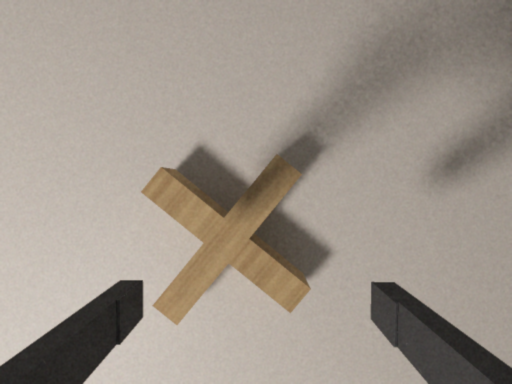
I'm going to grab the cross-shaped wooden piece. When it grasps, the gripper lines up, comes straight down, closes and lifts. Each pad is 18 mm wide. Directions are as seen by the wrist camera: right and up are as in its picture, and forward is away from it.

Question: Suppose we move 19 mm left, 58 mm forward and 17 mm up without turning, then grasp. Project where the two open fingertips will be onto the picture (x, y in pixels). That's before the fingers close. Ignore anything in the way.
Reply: (151, 239) and (306, 240)

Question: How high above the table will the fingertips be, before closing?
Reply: 38 mm

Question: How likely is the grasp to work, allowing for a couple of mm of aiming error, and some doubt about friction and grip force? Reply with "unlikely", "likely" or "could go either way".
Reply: unlikely

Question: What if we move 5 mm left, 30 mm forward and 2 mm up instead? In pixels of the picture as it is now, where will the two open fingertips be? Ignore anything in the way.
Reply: (156, 273) and (338, 275)

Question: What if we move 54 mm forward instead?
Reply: (177, 265) and (335, 267)

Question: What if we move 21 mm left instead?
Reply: (98, 298) and (325, 300)

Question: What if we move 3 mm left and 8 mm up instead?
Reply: (137, 280) and (364, 282)

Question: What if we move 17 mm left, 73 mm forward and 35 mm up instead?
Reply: (162, 213) and (305, 213)

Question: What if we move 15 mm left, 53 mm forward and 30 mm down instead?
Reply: (155, 310) and (314, 312)
